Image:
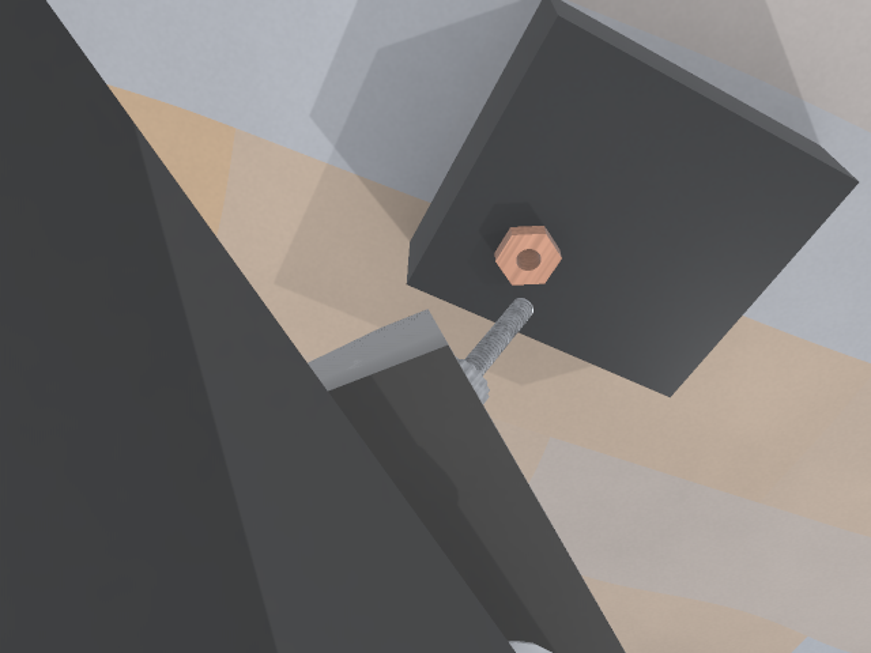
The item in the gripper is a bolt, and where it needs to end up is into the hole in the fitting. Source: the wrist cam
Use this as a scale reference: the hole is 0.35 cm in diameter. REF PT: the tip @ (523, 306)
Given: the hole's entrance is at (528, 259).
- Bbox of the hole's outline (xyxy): [516, 249, 541, 270]
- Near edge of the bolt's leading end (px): (522, 297)
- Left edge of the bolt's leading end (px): (513, 305)
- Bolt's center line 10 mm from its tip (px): (486, 352)
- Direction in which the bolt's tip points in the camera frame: [0.53, -0.57, 0.64]
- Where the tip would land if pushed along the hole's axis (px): (517, 268)
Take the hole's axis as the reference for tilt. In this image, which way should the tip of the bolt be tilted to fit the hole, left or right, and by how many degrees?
Left, 32 degrees
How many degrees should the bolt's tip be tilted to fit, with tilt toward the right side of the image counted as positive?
-32°
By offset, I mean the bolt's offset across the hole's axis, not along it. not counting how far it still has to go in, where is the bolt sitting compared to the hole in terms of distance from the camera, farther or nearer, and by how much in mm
farther, 1.1 mm
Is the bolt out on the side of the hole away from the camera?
Yes
